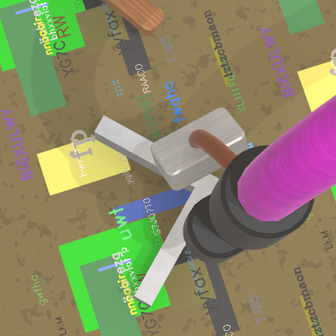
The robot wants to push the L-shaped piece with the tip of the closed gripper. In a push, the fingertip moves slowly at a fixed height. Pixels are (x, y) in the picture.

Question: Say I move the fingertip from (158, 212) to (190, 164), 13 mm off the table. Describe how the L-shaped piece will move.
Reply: It slides along with almost no turn.
